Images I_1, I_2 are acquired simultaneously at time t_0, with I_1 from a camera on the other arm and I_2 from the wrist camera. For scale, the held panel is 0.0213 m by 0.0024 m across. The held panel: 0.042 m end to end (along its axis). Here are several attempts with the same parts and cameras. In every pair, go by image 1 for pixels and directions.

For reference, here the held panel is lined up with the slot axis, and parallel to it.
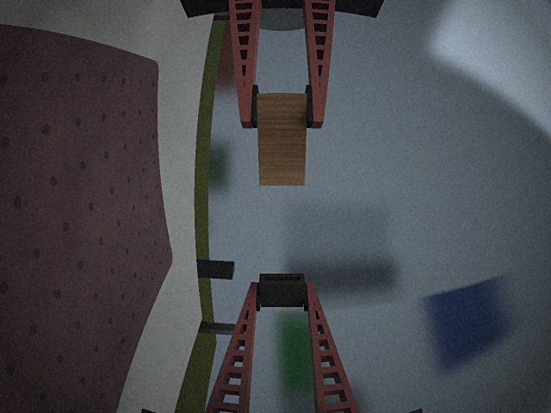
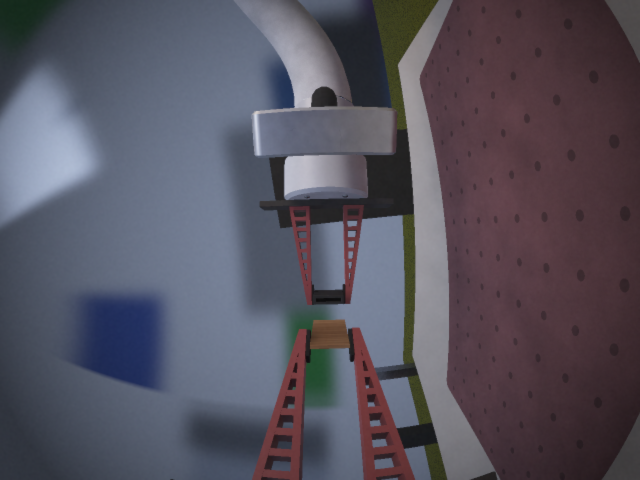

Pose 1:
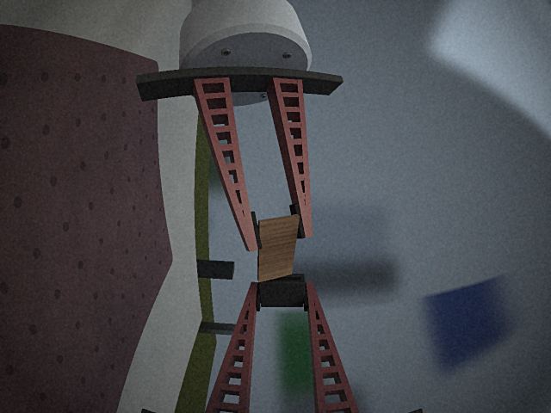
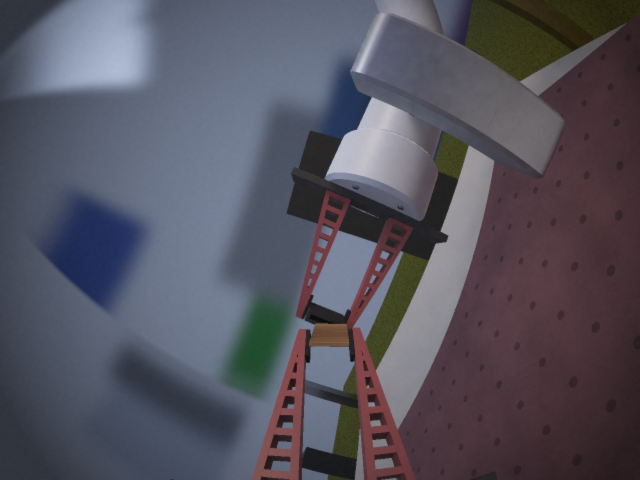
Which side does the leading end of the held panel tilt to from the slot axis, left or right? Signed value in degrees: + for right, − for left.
-4.0
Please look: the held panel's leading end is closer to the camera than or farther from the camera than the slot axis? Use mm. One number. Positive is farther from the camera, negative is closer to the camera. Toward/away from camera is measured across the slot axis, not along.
+0.2
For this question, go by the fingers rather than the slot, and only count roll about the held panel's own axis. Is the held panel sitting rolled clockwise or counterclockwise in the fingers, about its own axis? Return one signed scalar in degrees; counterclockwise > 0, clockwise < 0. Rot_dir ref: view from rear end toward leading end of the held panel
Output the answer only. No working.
-1.5
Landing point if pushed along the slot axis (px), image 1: [274, 278]
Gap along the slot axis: 0.7 mm
